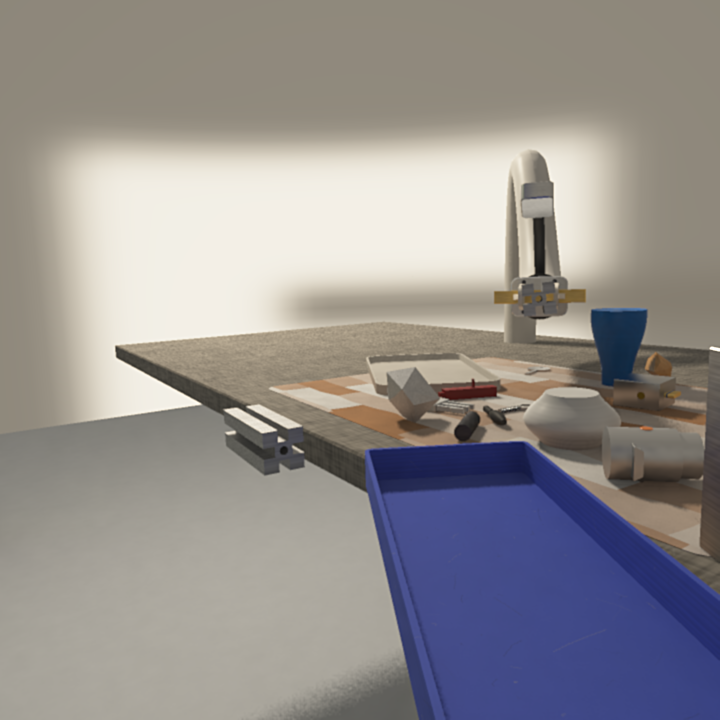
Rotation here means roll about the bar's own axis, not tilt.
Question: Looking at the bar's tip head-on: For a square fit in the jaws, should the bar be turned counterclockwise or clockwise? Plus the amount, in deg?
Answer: clockwise, 5.0°
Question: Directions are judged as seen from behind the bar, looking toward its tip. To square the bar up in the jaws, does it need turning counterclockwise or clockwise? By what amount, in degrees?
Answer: counterclockwise, 5.0°
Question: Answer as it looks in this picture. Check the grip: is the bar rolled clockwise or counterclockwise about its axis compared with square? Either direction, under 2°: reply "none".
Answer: counterclockwise
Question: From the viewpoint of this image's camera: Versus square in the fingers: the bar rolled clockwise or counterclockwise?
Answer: counterclockwise
